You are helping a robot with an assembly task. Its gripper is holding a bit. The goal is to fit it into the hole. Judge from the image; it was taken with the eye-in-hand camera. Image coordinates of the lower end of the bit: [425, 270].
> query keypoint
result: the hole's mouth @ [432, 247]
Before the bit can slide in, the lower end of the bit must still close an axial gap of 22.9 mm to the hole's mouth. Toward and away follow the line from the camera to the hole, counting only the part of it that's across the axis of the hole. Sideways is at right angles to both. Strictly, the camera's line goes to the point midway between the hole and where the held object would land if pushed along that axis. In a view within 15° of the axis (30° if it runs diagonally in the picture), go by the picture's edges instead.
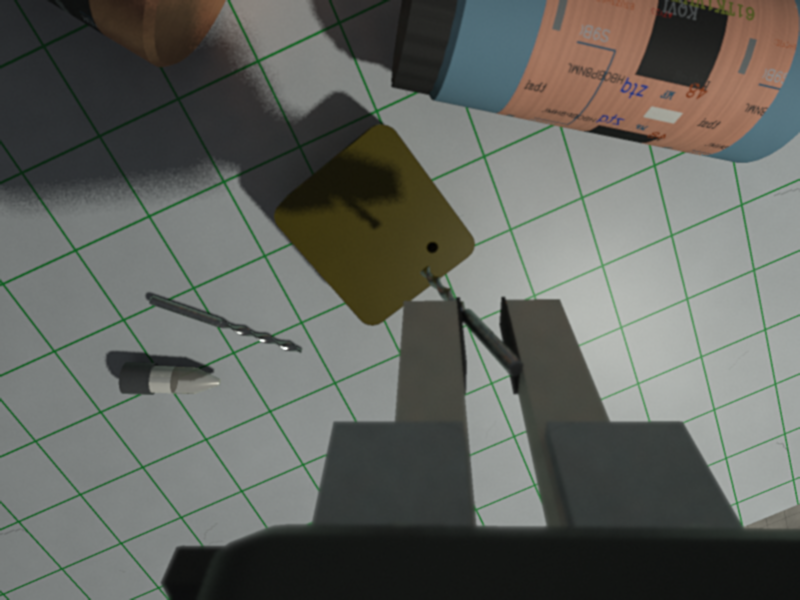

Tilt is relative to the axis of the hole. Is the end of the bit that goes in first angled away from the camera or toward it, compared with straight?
toward

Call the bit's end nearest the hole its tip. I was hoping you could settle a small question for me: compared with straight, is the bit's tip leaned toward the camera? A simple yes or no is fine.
Yes

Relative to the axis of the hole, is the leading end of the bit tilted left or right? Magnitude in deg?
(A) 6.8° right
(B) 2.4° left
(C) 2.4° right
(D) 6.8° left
D

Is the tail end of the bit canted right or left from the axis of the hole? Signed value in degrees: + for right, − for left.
+6.8
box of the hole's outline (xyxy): [426, 241, 437, 253]
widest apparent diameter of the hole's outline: 11 px
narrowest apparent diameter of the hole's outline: 11 px
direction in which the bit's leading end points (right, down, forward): [-0.28, -0.39, 0.88]
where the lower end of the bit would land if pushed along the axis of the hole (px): [416, 253]
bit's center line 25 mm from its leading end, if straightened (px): [437, 294]
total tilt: 11.7°
